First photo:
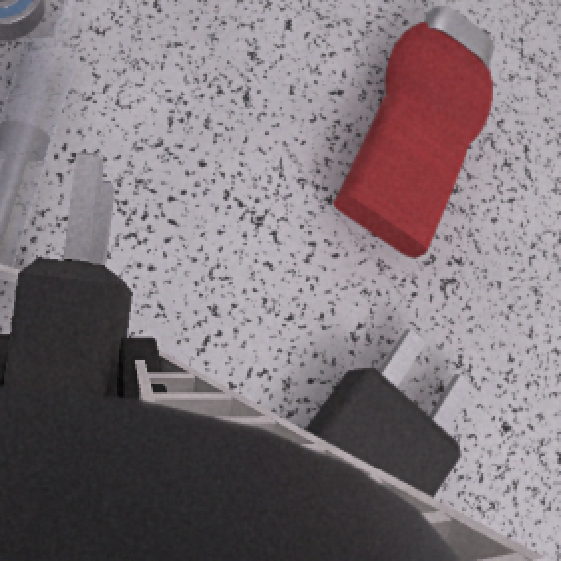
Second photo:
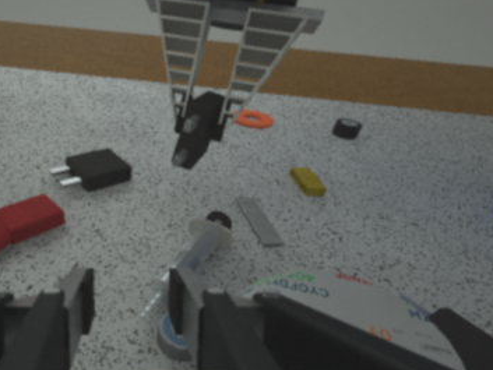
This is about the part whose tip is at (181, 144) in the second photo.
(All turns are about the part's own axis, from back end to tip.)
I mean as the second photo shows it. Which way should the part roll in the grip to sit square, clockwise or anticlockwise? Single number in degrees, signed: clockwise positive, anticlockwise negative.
-6.9

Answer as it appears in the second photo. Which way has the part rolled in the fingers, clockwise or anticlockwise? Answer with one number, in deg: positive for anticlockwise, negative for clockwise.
-6.9

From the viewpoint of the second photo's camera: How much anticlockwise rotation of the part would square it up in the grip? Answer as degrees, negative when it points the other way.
6.9

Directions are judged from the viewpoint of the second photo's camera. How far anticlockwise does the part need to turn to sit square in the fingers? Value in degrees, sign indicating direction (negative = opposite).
6.9
